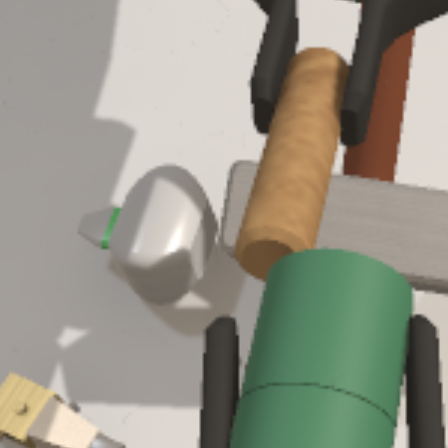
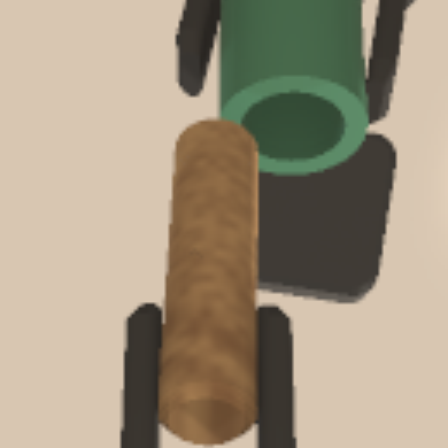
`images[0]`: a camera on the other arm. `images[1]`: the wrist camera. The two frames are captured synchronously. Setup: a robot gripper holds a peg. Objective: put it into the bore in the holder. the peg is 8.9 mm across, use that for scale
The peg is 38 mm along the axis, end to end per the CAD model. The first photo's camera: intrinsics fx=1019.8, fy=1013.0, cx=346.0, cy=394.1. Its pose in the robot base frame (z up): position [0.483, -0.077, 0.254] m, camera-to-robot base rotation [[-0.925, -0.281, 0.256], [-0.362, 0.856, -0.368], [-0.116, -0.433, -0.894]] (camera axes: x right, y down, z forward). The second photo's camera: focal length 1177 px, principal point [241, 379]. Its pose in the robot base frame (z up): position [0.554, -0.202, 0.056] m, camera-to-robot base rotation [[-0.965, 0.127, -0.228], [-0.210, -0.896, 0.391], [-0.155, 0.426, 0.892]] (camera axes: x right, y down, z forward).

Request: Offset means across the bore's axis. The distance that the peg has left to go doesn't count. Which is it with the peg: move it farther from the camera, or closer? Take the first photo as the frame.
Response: Move it closer to the camera, 1.8 mm.
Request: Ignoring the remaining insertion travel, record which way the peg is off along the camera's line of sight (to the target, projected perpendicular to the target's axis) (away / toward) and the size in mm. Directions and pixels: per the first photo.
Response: Away, 1.8 mm
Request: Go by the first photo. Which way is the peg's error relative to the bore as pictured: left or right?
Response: Left
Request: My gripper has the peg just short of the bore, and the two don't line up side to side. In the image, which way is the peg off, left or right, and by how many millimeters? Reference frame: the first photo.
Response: Left, 8.2 mm
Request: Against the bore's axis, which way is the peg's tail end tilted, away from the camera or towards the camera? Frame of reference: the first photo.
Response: away
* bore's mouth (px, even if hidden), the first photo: [340, 292]
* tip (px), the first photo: [271, 261]
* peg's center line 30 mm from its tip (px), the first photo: [312, 104]
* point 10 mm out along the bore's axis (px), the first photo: [353, 220]
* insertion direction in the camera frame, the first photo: [-0.15, 0.88, -0.45]
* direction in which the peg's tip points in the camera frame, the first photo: [-0.13, 0.77, -0.62]
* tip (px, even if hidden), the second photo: [216, 145]
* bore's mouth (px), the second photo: [292, 127]
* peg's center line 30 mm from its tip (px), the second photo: [209, 357]
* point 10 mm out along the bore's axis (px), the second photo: [294, 201]
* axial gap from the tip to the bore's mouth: 0.0033 m
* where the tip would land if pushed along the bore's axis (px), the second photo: [216, 122]
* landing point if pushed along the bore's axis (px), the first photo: [265, 285]
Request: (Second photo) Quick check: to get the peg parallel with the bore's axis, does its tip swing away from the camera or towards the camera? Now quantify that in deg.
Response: towards, 11°
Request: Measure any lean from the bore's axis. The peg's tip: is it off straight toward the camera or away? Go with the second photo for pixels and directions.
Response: Away, by 11°.
